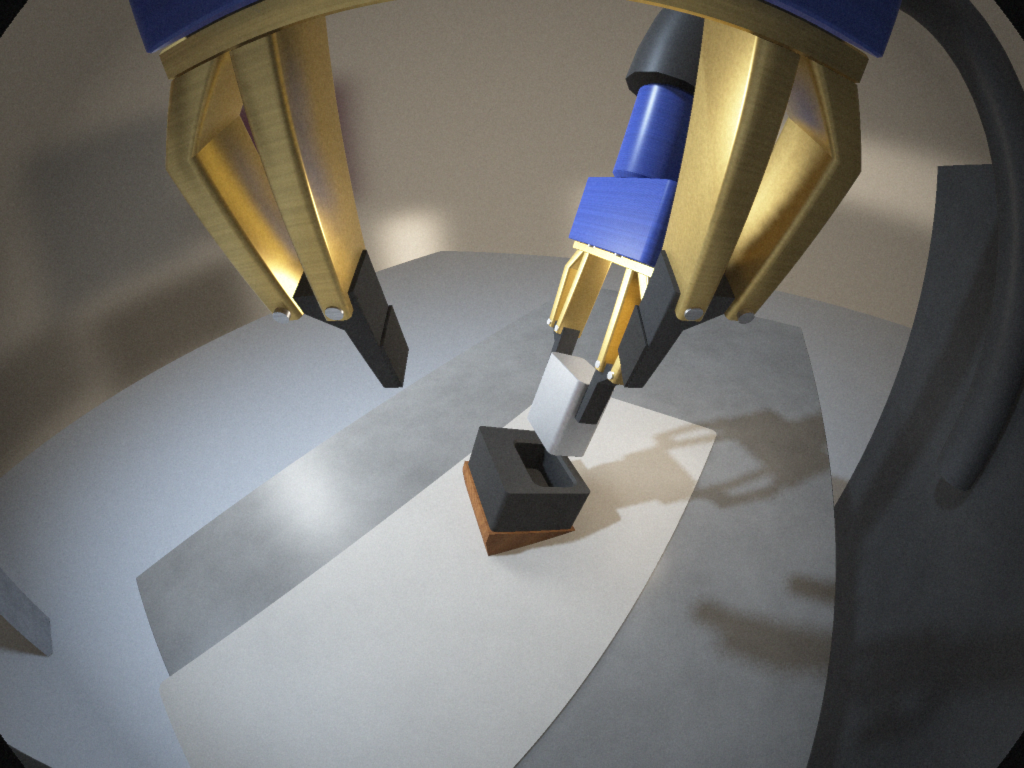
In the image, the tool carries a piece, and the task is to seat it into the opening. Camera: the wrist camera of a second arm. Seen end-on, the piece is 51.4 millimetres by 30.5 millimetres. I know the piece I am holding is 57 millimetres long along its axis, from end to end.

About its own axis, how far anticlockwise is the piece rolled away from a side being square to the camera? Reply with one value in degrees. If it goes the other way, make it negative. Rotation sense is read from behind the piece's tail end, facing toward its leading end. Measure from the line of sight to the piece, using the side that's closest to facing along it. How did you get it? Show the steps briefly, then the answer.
Across its leading end, its midline runs from [536, 434] to [570, 437]
Square to the camera, that would run from [536, 428] to [572, 443]
So it's rolled about 35° anticlockwise
Answer: 35
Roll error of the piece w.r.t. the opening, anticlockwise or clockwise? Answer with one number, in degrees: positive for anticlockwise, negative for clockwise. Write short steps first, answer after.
Across its leading end, its midline runs from [536, 434] to [570, 437]
Matched to the opening, that would run from [536, 434] to [570, 437]
So it's rolled about 0°
Answer: 0
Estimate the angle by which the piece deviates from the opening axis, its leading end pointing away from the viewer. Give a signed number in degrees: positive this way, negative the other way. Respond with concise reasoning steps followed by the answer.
If it were straight, the piece would be seen about 62° from end-on
It's seen about 63° from end-on
Its tail end leans 63 - 62 = 1° away from the viewer, so its leading end points toward the viewer
Answer: -1
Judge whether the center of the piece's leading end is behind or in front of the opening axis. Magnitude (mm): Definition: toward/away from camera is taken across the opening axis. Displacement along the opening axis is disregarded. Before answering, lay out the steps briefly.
Leading end at [554, 436], opening at [543, 461]
Gap along the axis ≈ 19.3 mm
Pushed straight in, it lands at [545, 456]
Its miss has a component of 5.8 px away from the viewer
Scale that way ≈ 0.68 px/mm
Offset = 5.8 / 0.68 = 8.5 mm
Answer: 8.5 mm behind
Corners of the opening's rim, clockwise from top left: [513, 439], [549, 442], [577, 485], [536, 485]
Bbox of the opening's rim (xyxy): [513, 439, 577, 485]
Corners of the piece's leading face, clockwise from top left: [525, 416], [557, 420], [584, 457], [549, 455]
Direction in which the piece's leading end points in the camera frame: [-0.30, 0.87, 0.38]
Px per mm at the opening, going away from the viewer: 0.7
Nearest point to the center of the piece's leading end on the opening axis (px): [552, 441]
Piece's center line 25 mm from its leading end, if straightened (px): [565, 407]
